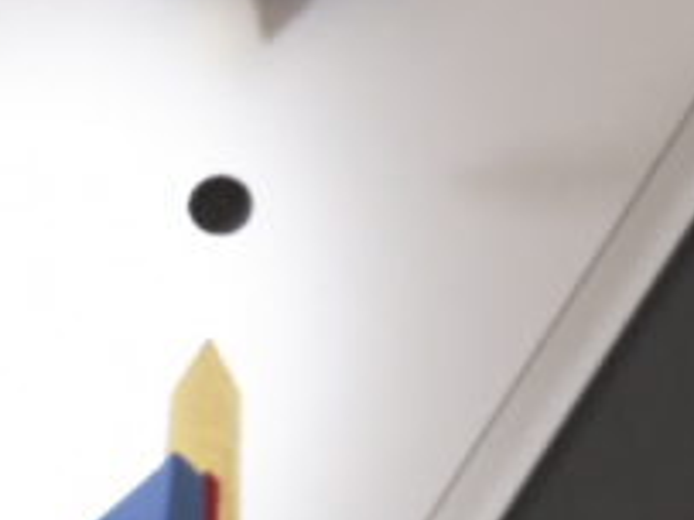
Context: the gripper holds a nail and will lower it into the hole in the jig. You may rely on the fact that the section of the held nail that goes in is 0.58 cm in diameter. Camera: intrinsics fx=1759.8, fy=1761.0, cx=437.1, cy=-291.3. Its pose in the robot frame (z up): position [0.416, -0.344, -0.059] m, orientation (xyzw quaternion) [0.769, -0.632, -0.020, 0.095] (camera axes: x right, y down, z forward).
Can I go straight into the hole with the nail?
Not yet. Shift the nail 1 mm away from the viewer. Then guide it straight in.

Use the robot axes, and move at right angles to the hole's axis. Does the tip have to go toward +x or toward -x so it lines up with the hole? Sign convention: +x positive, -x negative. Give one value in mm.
-1

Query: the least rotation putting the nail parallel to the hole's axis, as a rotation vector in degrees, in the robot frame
[-1, 1, 0]

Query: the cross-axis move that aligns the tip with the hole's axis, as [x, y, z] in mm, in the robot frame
[-0.9, -0.3, 0.0]

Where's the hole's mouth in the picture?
(219, 205)

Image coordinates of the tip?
(208, 339)

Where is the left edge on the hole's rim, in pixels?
(185, 204)

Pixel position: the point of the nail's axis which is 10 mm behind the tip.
(204, 412)

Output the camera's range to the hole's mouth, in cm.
17.3 cm

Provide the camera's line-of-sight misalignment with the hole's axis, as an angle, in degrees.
26

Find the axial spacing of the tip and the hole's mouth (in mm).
26

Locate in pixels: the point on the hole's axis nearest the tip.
(209, 350)

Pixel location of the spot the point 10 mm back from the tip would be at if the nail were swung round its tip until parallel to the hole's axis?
(203, 409)

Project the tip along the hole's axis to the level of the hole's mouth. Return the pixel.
(219, 196)
